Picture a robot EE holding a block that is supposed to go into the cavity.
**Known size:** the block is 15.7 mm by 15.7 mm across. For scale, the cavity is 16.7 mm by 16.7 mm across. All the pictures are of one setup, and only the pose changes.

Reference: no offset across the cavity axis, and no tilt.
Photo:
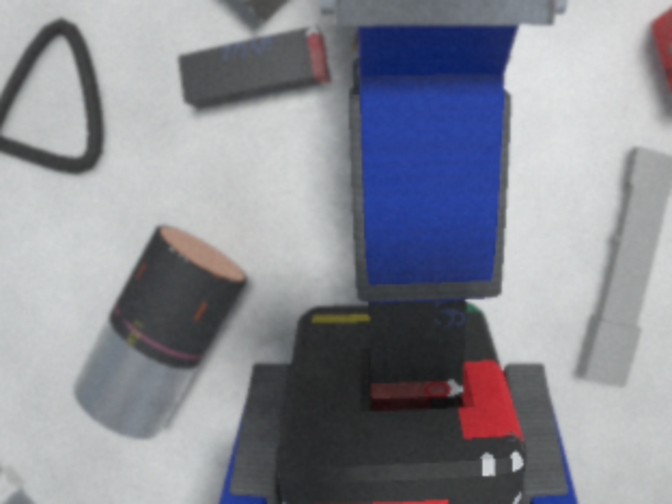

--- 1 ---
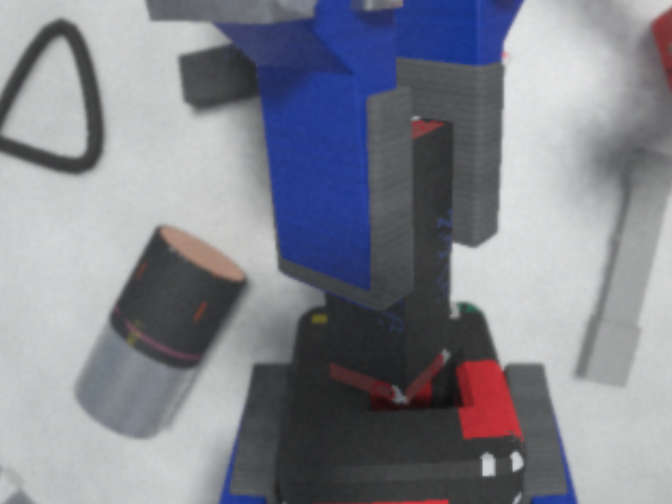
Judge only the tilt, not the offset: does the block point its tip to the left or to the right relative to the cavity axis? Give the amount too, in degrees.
0°
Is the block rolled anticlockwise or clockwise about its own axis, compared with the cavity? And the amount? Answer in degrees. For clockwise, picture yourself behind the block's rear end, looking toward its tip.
clockwise, 34°
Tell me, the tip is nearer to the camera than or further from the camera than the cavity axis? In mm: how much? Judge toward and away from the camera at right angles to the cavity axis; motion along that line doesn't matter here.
nearer, 0.1 mm
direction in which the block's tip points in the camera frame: [0.01, 0.92, 0.40]
